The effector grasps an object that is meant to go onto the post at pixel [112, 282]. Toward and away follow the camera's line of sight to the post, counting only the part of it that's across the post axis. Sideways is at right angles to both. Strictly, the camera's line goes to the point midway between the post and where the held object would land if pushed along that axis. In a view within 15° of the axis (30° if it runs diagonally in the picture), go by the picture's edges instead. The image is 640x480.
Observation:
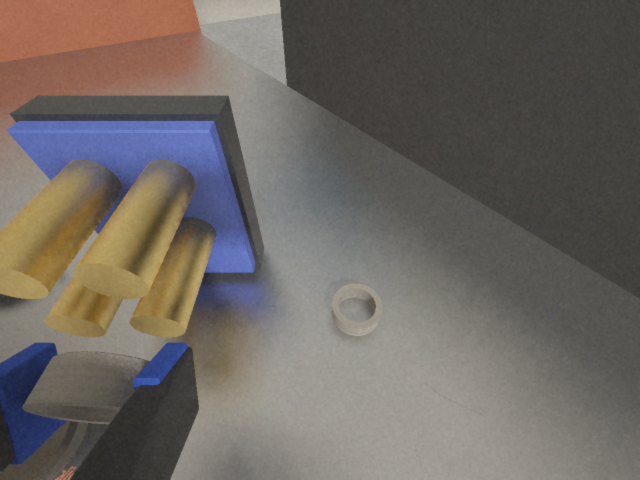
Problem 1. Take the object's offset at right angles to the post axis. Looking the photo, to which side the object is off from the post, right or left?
Right

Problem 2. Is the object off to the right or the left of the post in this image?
The right
